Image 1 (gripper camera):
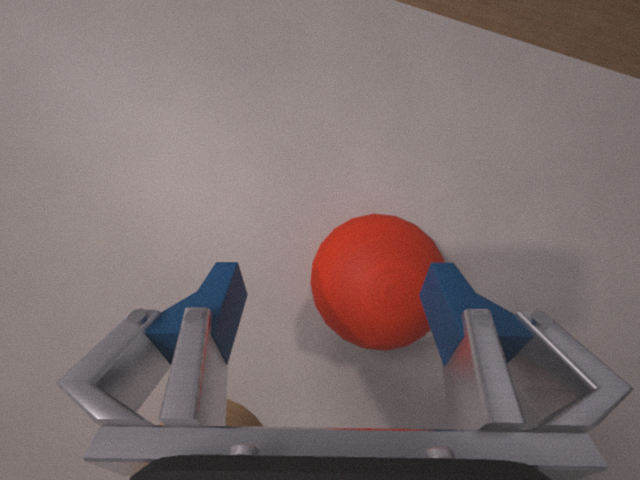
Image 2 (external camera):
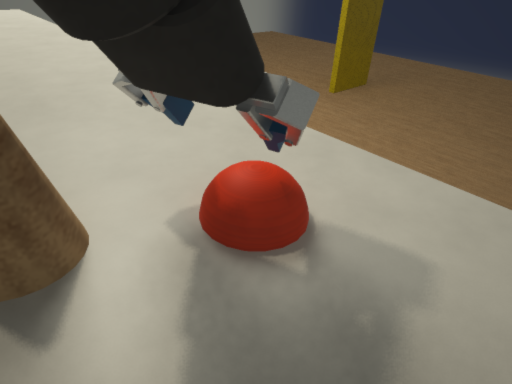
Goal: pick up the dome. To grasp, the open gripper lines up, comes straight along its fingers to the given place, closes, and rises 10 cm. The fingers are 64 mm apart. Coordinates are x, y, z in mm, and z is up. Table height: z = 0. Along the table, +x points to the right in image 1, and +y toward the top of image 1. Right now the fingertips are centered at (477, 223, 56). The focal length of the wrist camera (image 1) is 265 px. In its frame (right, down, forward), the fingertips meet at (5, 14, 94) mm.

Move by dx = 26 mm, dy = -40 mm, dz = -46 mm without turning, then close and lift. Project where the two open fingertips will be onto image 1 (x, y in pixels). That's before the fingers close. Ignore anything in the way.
(318, 342) and (441, 343)

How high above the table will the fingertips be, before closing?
10 mm

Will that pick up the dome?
No

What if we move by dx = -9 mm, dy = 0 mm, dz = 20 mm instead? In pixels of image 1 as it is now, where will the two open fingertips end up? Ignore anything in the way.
(189, 290) and (418, 291)

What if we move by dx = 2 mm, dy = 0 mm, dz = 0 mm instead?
(249, 280) and (430, 281)
